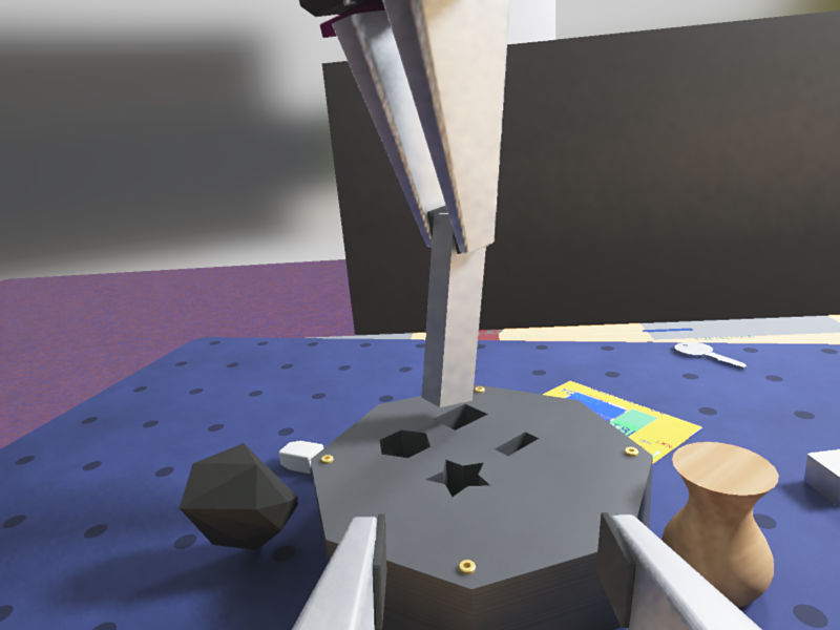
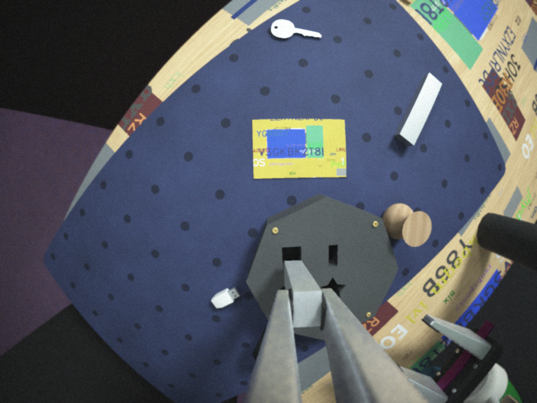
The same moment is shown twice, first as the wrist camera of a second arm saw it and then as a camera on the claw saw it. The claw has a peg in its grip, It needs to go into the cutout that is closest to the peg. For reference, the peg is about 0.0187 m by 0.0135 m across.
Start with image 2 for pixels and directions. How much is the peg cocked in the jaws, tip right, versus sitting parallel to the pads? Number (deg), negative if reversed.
0
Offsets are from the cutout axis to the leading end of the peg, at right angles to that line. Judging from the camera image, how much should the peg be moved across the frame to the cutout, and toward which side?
1.5 mm toward the right
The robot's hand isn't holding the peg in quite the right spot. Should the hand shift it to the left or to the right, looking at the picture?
It should shift it to the right.
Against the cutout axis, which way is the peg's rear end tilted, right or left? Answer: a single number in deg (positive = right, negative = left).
2
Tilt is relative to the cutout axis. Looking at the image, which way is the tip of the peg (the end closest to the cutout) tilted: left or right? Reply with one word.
left
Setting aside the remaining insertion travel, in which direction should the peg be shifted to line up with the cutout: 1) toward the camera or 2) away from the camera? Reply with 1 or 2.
1
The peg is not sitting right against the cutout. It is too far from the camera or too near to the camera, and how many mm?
Too far from the camera, by 7.0 mm.
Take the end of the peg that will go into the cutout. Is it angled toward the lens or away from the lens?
Away from the lens
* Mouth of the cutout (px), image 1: (460, 416)
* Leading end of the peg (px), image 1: (446, 399)
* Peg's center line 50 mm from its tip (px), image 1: (455, 289)
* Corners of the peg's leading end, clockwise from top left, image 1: (421, 397), (453, 391), (472, 400), (439, 407)
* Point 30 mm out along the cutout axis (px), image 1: (456, 356)
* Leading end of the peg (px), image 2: (292, 272)
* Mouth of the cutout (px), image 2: (291, 258)
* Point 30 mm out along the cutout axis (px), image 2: (295, 273)
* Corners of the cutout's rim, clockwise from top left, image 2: (281, 247), (301, 246), (301, 269), (282, 271)
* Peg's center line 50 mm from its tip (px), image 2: (299, 290)
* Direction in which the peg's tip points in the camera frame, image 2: [-0.01, 0.05, 1.00]
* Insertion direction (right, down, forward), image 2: [0.00, -0.12, 0.99]
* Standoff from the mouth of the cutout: 11.5 mm
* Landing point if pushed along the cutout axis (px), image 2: (291, 266)
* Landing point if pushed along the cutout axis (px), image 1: (448, 421)
